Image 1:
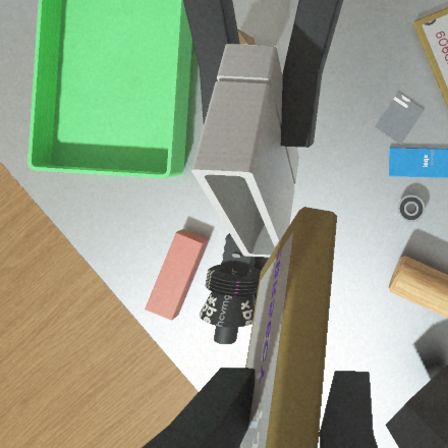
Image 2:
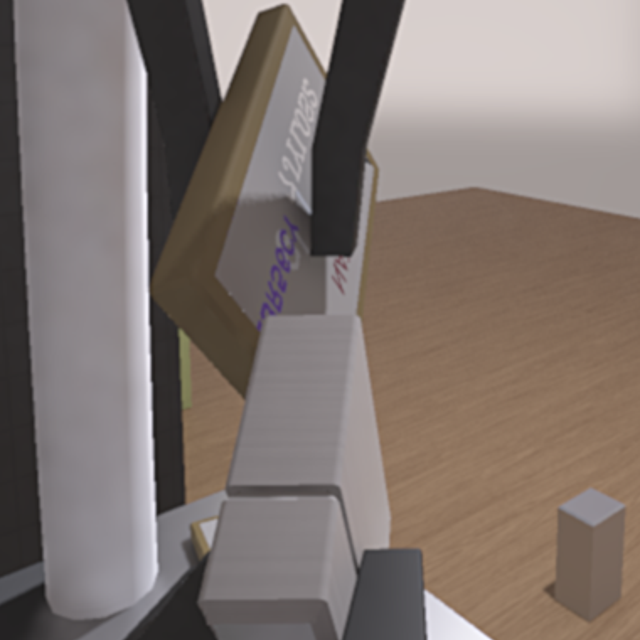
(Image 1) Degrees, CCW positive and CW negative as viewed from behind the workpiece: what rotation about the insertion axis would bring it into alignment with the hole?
19°
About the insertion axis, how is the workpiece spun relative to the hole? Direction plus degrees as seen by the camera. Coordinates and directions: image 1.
CW 19°
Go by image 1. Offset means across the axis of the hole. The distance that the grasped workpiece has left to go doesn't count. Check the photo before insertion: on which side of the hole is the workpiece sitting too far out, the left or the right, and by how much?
The right, 14 mm
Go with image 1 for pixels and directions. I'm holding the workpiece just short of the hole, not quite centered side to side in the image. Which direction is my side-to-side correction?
Leftward.
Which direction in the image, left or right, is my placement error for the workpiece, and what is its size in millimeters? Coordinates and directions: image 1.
Right, 14 mm
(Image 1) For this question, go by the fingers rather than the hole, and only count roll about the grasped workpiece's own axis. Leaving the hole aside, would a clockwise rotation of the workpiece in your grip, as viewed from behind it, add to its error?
Yes
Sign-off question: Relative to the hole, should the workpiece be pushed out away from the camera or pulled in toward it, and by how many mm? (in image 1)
Out away from the camera, 6 mm
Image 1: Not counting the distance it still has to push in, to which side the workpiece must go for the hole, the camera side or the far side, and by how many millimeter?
To the far side, 6 mm.
